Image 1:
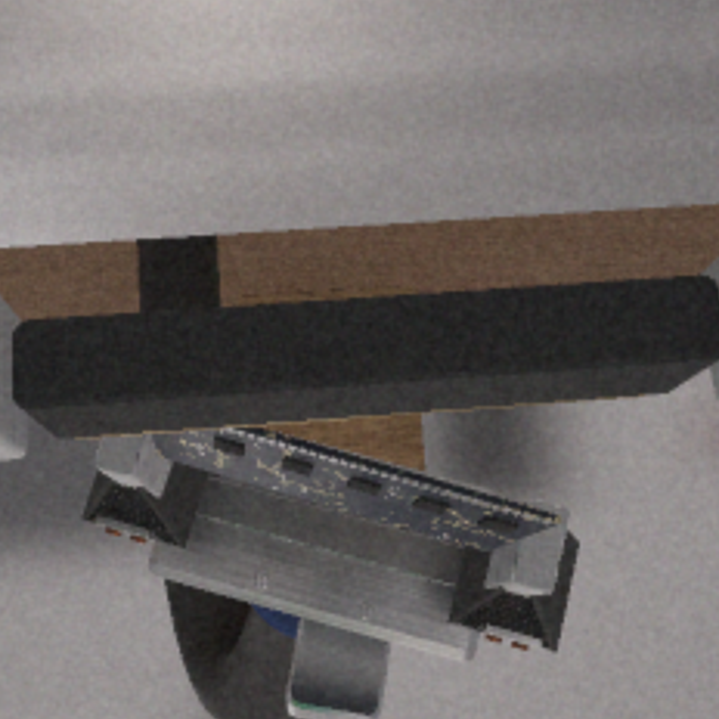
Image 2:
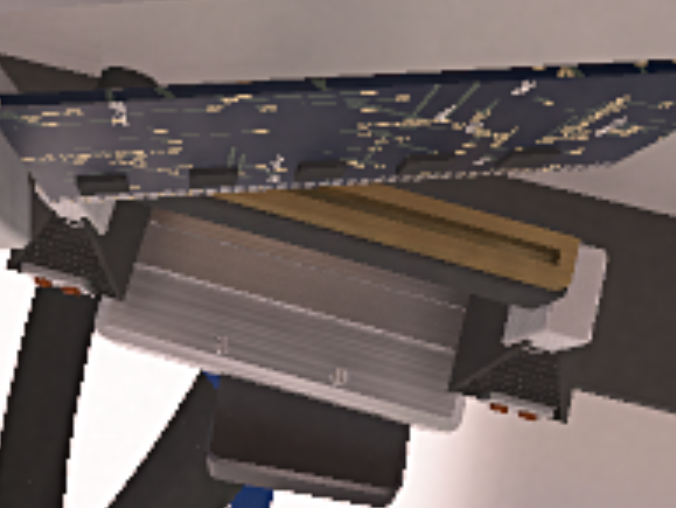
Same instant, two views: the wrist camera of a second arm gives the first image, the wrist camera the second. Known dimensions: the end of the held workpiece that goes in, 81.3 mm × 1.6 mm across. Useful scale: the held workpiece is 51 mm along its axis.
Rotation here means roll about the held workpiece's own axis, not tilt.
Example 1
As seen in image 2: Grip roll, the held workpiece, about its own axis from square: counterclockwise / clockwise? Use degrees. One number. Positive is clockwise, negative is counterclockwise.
0
